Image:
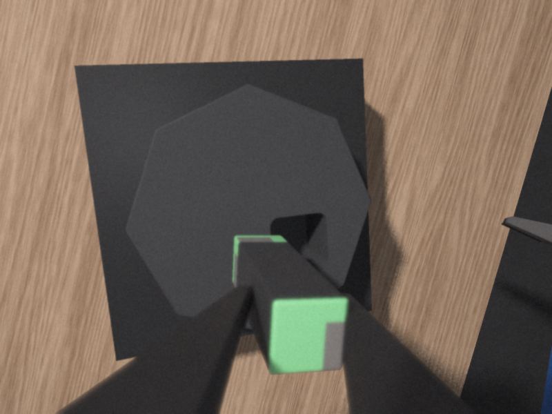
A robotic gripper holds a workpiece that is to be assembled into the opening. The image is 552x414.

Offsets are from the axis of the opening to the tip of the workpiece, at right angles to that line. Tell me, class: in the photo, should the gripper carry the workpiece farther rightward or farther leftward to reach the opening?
It should carry it farther rightward.
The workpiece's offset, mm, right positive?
-18.2 mm
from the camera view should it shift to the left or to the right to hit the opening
to the right
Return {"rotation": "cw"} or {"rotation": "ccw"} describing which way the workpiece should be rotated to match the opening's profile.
{"rotation": "ccw"}
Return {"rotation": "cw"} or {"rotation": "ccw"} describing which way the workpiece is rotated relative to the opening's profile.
{"rotation": "cw"}
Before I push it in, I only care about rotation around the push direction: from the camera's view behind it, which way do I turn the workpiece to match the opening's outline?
Counterclockwise
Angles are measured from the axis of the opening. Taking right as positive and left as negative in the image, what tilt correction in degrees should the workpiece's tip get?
-3°
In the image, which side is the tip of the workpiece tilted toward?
Right
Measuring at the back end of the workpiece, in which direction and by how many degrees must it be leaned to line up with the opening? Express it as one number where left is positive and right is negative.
-3°
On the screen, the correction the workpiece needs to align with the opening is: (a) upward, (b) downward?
(a) upward
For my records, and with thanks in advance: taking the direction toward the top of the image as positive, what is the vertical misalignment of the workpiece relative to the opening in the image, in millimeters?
-3.0 mm
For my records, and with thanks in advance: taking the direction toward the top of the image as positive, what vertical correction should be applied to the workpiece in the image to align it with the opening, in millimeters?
+3.0 mm
